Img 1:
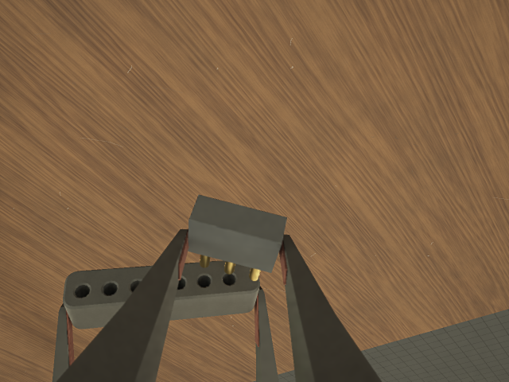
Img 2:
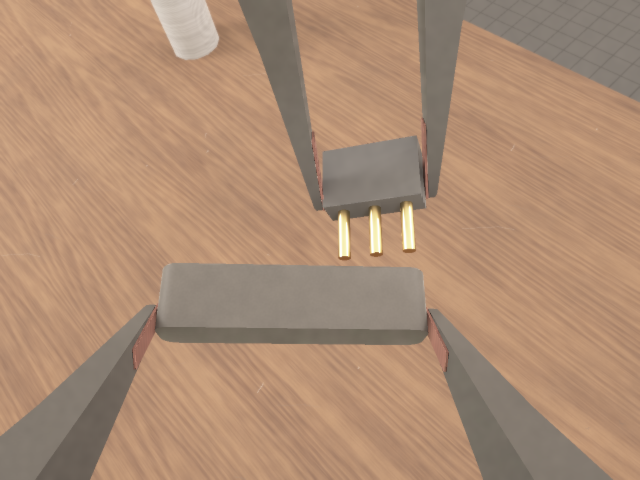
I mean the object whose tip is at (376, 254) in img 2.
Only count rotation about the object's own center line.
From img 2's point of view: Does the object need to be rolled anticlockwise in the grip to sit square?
no
